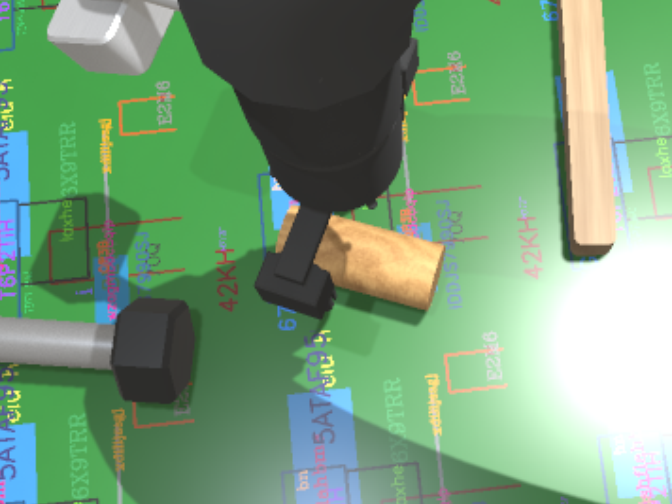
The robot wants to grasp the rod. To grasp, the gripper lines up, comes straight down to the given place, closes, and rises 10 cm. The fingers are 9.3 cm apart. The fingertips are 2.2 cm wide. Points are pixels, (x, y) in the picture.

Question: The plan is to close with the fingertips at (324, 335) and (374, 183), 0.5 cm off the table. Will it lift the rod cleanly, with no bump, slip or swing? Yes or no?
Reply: Yes
